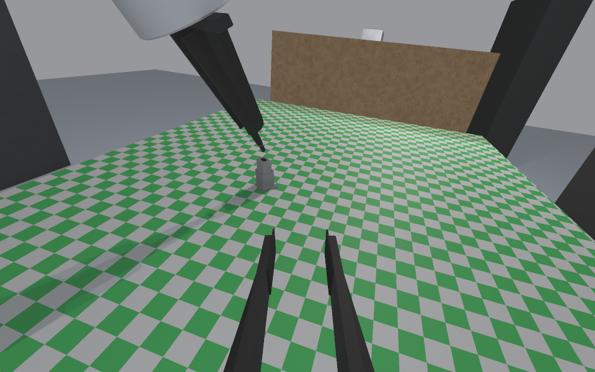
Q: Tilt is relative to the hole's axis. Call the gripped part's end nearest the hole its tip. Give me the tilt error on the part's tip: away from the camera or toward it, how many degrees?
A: Away from the camera, 15°
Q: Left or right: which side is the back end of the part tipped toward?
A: Left
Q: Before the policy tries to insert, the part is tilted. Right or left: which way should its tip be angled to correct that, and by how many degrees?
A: Left, 21 degrees
